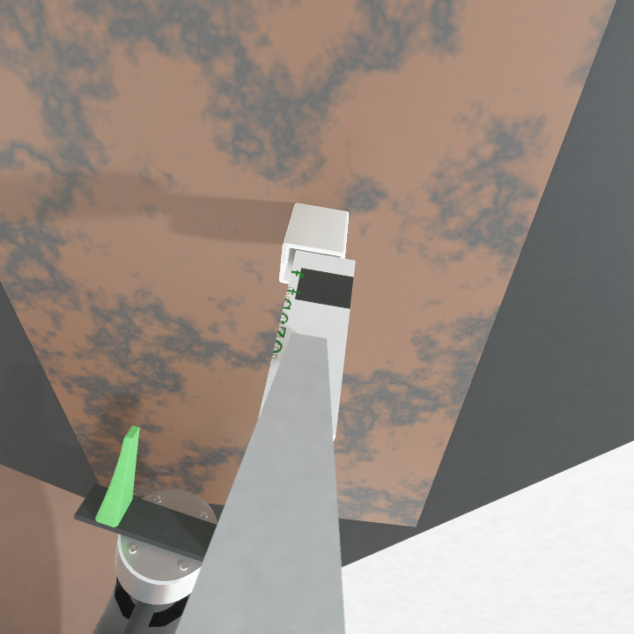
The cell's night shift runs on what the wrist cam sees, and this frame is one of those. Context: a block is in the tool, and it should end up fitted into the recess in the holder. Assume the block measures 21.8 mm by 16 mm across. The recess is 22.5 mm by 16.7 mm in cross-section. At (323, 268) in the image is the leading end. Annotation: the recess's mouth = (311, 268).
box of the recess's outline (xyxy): [282, 247, 341, 288]
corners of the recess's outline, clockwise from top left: (286, 247), (341, 256), (334, 288), (282, 280)
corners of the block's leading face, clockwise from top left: (298, 250), (352, 260), (346, 284), (295, 275)
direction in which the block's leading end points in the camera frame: [0.13, -0.79, 0.60]
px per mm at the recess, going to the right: 2.4
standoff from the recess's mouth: 15 mm
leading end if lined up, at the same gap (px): (306, 290)
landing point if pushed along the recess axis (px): (326, 246)
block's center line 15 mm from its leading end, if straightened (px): (319, 292)
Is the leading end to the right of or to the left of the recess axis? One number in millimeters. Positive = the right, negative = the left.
5
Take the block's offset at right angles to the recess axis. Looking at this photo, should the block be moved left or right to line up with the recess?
It should be moved left.
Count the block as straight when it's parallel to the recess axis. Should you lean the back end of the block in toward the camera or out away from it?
toward
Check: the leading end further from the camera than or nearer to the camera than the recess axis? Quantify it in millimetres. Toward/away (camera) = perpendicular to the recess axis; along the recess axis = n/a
12 mm nearer
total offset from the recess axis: 13 mm
